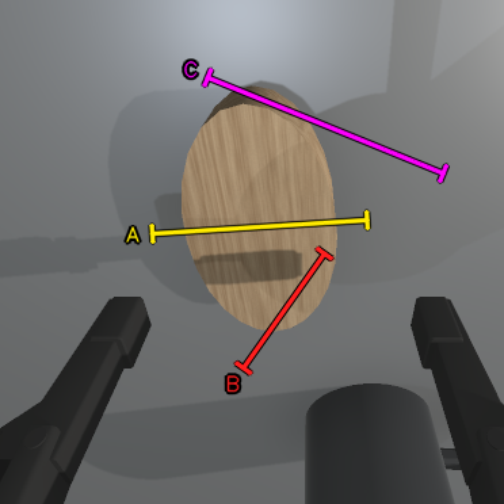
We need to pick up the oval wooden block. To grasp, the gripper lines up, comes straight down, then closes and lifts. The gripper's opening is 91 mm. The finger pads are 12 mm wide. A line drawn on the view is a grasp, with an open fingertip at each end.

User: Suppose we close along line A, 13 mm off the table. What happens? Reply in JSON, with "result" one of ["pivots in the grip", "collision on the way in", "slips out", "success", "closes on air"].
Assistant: {"result": "success"}
